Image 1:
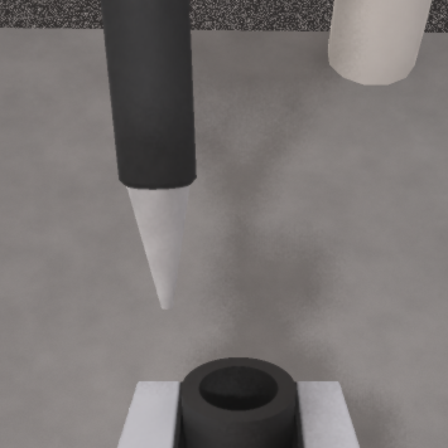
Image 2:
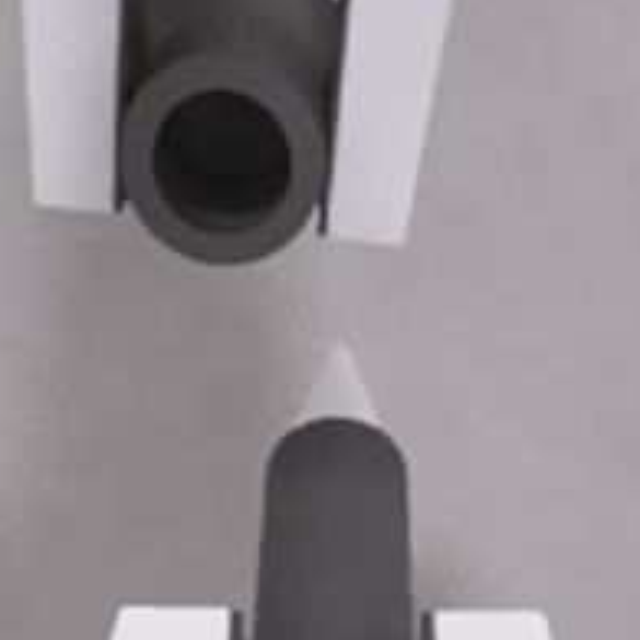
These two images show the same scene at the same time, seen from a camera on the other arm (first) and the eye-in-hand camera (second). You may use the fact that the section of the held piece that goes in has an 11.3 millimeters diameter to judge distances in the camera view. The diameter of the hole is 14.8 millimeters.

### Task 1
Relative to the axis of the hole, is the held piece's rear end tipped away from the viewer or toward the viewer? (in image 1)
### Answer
Away

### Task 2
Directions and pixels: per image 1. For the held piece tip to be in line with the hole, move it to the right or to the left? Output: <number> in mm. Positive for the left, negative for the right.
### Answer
-13

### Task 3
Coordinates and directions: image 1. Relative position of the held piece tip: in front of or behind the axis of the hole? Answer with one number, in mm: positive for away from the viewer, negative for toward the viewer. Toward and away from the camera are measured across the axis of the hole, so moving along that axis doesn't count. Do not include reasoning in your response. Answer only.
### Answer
17

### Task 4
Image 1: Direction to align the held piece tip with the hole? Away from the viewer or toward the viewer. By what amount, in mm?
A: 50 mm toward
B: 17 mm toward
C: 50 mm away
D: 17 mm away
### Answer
B
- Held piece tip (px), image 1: (167, 307)
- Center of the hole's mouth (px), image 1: (238, 387)
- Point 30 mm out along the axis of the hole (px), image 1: (238, 226)
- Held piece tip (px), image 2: (339, 355)
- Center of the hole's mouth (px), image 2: (222, 163)
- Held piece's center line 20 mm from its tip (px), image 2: (337, 458)
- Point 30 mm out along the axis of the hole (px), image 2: (201, 255)
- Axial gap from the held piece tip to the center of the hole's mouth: 8 mm
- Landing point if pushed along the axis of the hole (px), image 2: (339, 328)
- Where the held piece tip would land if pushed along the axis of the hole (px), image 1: (170, 343)
